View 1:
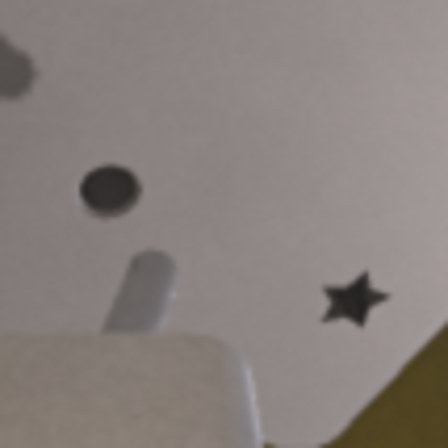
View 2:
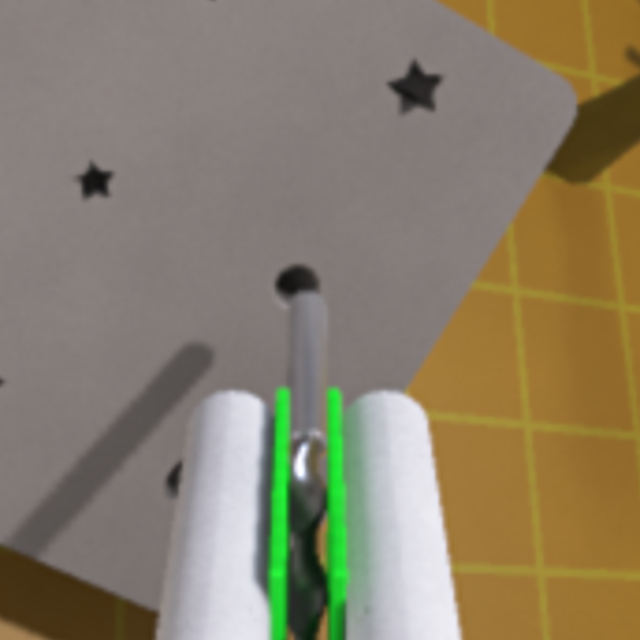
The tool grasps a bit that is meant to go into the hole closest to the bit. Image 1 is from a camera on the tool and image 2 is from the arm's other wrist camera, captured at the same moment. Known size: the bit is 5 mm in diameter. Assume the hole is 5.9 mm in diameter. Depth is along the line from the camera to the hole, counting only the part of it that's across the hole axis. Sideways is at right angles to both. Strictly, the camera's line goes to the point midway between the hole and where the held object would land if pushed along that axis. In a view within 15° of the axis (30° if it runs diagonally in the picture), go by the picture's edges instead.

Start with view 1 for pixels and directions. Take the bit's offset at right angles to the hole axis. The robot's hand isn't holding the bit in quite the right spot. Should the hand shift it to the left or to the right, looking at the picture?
It should shift it to the left.
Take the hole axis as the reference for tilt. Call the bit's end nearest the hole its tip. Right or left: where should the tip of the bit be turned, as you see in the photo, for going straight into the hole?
left
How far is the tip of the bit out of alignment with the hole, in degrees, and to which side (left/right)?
17.0 degrees, right
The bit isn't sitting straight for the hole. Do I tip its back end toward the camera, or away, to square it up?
Away
